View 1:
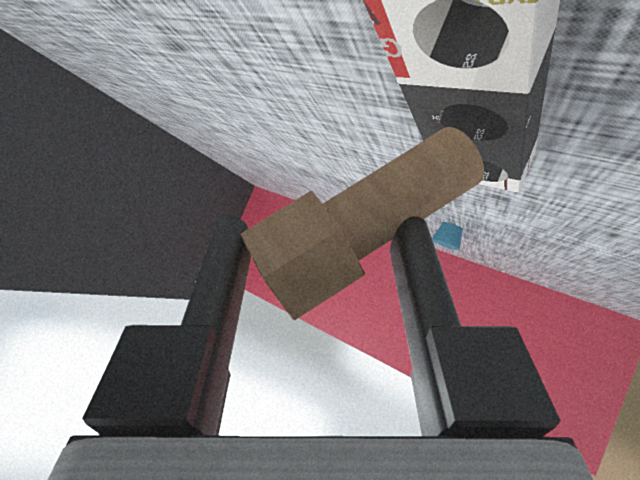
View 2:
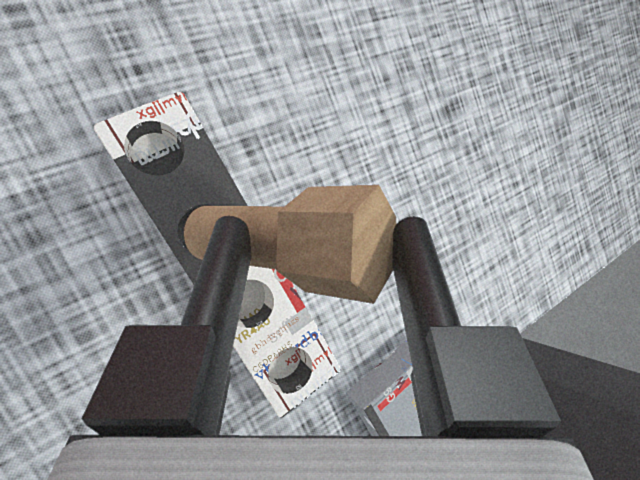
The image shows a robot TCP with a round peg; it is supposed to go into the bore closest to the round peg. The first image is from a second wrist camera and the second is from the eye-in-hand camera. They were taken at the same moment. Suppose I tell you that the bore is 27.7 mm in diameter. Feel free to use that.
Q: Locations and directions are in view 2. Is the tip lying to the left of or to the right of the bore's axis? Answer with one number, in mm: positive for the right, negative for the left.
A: 0

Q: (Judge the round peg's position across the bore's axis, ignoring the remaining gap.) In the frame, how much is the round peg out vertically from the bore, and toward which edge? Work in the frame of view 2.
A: 2 mm, toward the bottom edge

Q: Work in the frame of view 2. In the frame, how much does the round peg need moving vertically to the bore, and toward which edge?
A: 2 mm, toward the top edge

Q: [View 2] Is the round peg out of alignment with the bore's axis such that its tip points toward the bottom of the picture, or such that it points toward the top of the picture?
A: up

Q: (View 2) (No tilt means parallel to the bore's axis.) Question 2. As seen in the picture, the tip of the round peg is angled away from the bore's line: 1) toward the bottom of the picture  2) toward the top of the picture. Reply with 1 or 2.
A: 2

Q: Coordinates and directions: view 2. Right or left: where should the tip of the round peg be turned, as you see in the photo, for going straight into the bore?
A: right
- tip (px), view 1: (459, 157)
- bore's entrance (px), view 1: (472, 123)
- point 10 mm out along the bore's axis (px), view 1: (463, 145)
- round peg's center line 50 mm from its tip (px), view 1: (356, 222)
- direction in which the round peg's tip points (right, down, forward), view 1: [0.84, -0.53, 0.07]
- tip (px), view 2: (207, 233)
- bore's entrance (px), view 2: (205, 230)
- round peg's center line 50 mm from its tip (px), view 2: (287, 238)
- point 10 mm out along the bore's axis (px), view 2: (206, 229)
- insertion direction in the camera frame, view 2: [-0.38, -0.01, 0.93]
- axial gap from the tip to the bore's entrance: 16 mm
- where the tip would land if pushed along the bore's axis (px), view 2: (205, 233)
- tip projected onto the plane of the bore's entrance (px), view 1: (473, 121)
